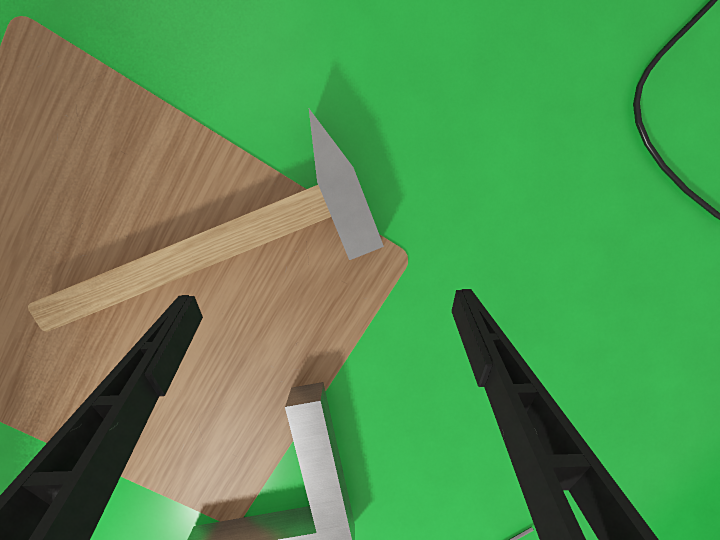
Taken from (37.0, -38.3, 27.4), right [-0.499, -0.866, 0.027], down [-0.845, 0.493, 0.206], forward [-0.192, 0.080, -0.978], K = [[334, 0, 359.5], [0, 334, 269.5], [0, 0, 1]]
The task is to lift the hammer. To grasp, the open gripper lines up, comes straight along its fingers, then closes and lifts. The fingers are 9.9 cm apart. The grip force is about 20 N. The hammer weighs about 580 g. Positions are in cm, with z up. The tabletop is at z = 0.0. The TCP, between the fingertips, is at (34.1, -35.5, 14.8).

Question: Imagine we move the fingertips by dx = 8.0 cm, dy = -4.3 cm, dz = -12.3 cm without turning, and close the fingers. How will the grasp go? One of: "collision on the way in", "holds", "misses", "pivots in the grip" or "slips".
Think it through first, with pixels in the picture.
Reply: Open fingertips: (260, 125) and (403, 123)
Their height above the table: 2.6 cm
Way in: clear.
The fingers overlap it by 0.5 cm from their tips.
Width at the pads: 1.1 cm
Once gripped, the pads press on it about 20° from head-on.
Weight: about 580 g
Center of mass: (323, 206)
That's more twist than the pads can resist.
Answer: pivots in the grip
